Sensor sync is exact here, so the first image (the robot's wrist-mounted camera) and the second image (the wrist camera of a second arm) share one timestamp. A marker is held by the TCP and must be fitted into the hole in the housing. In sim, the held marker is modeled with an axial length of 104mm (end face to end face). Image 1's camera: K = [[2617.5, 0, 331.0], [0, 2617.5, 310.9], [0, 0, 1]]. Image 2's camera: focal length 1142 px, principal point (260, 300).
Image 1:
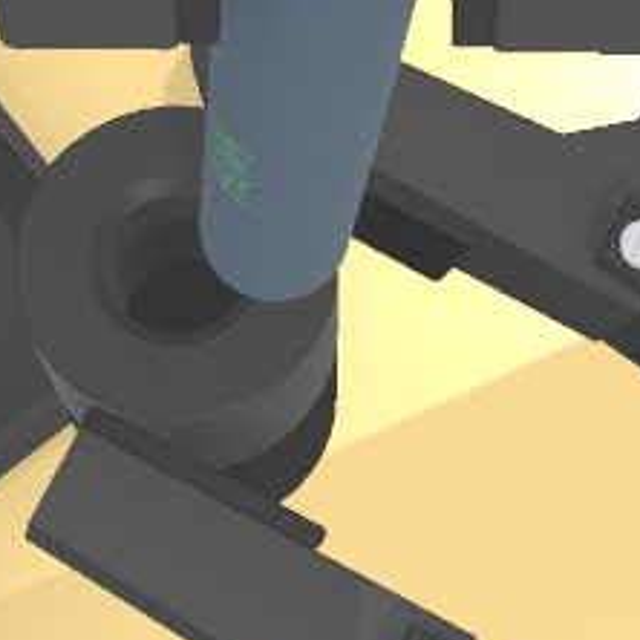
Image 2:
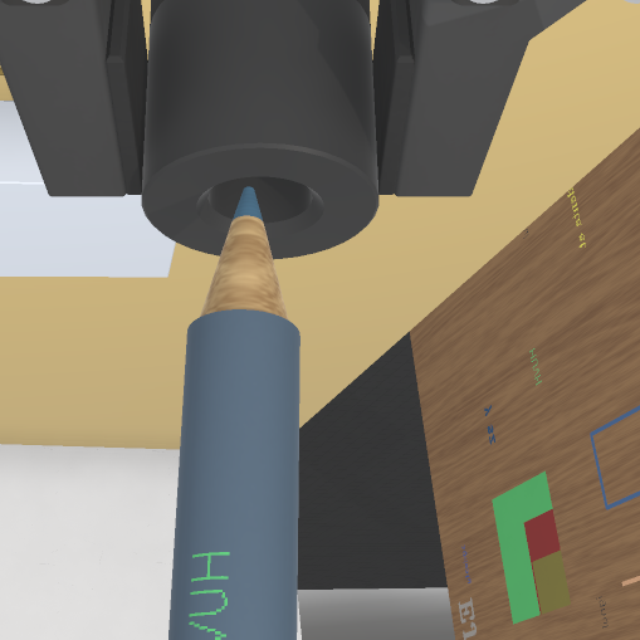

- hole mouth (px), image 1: (175, 260)
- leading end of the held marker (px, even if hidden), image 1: (266, 283)
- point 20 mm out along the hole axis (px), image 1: (162, 198)
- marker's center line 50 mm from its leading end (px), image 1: (294, 111)
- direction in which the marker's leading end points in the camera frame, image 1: [-0.06, 0.23, 0.97]
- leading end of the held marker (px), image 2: (248, 189)
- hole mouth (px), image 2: (260, 209)
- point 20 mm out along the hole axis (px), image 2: (260, 359)
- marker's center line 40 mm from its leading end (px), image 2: (236, 525)
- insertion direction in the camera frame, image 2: [0.00, -0.91, 0.41]
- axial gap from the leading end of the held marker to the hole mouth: 2 mm
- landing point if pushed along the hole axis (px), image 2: (248, 174)
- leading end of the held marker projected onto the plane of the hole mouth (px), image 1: (266, 289)
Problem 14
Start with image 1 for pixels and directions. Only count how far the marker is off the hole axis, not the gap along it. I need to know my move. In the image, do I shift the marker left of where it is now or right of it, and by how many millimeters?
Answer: Left of it, 8 mm
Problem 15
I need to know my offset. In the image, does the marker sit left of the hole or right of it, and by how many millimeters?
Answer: Right of it, 8 mm
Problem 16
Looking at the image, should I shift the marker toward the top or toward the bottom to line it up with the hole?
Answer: Shift it toward the top of the image.
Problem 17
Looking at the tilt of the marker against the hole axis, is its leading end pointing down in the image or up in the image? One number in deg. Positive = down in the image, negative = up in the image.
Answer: 0
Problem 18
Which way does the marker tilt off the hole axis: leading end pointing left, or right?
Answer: left
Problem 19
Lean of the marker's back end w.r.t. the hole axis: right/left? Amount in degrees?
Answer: right, 4°
